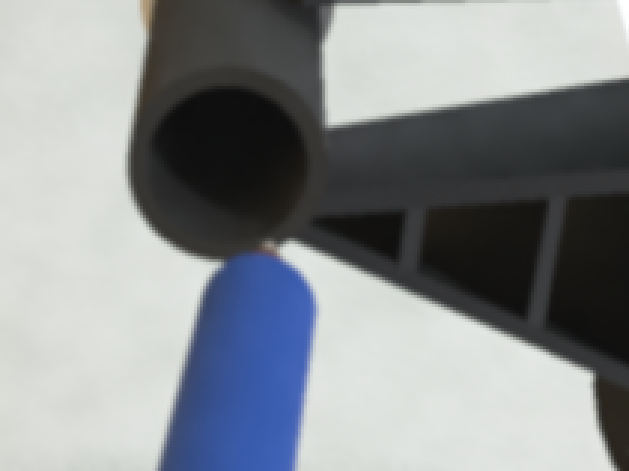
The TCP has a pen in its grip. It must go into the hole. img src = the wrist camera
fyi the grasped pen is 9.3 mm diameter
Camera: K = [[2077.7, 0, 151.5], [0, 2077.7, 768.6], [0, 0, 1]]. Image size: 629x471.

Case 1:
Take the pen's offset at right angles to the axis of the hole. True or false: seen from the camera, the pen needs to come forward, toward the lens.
True
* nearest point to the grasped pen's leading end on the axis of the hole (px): (226, 175)
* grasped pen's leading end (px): (269, 248)
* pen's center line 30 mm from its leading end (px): (238, 408)
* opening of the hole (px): (227, 167)
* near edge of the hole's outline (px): (229, 85)
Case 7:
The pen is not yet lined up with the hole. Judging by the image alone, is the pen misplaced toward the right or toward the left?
Toward the right
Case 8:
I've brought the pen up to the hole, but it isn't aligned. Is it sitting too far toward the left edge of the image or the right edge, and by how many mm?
The right edge, 3.7 mm
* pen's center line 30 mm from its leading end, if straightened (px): (267, 411)
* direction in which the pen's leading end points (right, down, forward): [0.12, -0.58, 0.80]
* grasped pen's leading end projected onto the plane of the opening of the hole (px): (269, 239)
